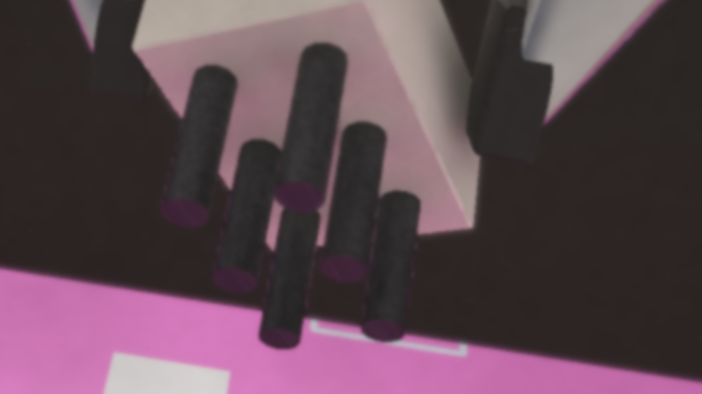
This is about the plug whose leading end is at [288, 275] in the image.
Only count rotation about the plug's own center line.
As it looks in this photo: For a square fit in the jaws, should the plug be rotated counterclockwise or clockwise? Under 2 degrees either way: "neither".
clockwise
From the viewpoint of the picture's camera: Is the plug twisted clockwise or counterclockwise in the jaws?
counterclockwise
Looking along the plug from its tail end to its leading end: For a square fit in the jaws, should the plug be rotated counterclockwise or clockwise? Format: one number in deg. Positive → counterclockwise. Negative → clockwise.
28
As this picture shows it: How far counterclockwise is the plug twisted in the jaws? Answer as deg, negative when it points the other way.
28
